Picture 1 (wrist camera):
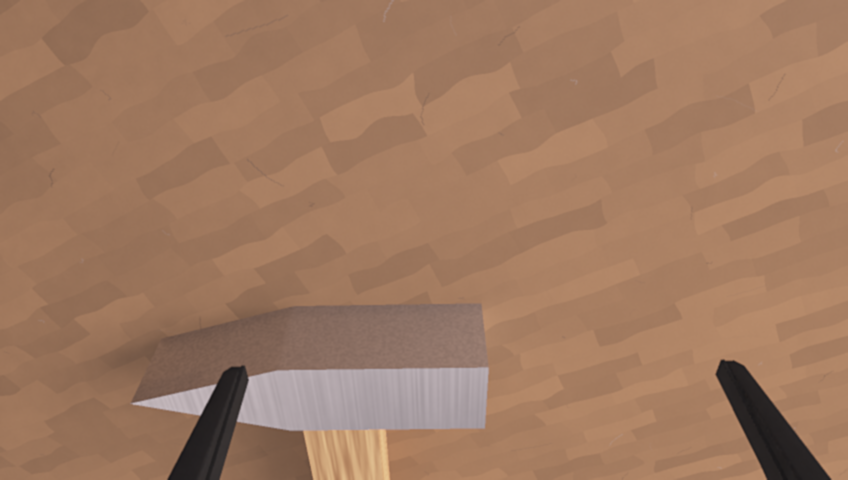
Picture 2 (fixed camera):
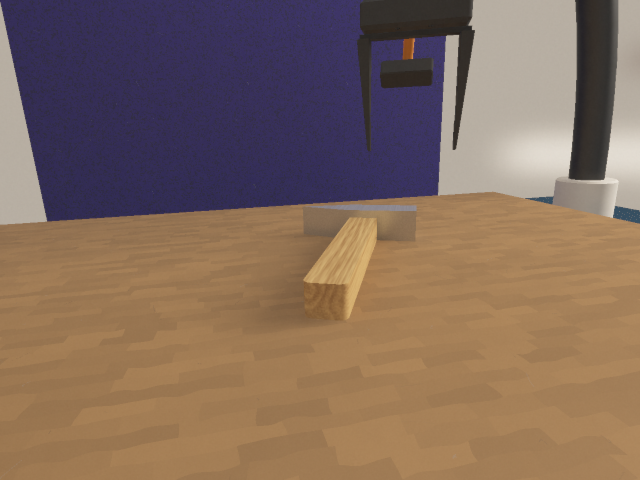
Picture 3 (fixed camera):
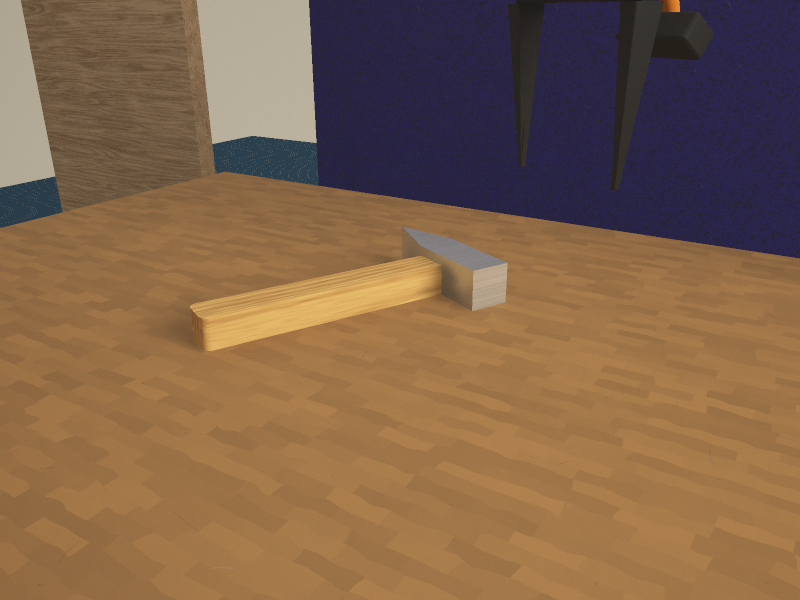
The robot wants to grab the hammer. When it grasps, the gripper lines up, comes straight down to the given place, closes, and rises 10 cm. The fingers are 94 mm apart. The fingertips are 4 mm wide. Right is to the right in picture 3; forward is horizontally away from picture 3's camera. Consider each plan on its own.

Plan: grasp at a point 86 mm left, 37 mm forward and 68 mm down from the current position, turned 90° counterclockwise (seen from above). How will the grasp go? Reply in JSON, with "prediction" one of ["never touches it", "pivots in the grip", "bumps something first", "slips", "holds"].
{"prediction": "pivots in the grip"}

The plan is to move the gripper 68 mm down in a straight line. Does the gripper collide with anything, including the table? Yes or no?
No

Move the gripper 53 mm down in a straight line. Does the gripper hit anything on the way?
No

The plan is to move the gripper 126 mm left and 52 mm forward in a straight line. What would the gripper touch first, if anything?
Nothing
